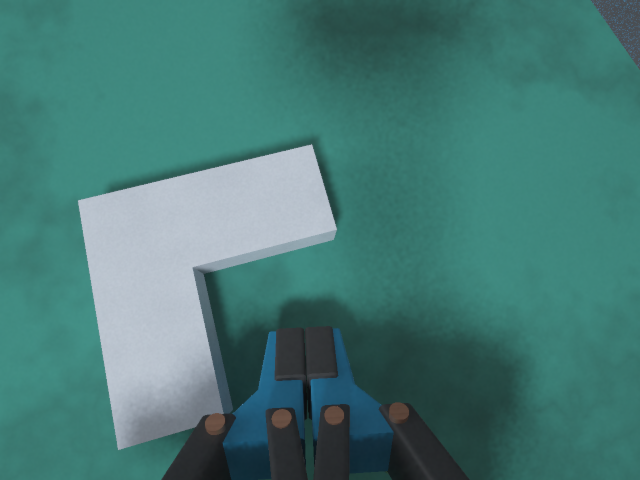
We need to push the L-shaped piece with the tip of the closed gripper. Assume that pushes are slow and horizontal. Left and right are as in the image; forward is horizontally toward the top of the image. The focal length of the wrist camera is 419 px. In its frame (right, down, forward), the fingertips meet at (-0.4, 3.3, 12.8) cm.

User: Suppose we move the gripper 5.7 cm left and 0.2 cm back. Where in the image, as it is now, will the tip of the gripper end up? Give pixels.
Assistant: (116, 357)

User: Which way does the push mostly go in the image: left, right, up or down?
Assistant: left

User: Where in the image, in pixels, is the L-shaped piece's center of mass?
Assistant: (195, 268)

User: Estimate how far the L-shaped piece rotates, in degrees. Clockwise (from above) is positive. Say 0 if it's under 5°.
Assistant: 46

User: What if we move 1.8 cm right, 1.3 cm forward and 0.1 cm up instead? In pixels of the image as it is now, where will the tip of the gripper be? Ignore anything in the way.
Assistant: (363, 305)
